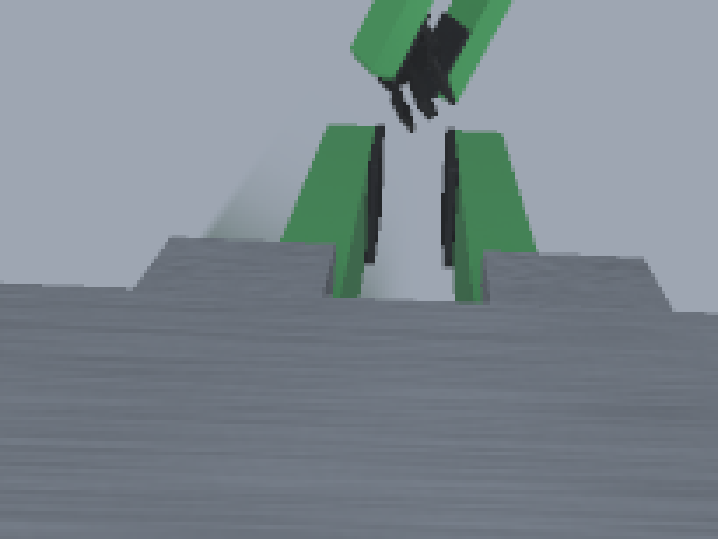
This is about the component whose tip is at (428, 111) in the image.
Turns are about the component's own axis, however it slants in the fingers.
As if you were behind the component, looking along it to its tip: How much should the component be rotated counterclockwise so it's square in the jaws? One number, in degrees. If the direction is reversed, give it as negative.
-23

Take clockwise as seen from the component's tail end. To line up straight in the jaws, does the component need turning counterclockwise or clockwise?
Clockwise

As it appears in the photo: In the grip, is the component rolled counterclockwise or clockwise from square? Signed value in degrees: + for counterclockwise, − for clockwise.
-23
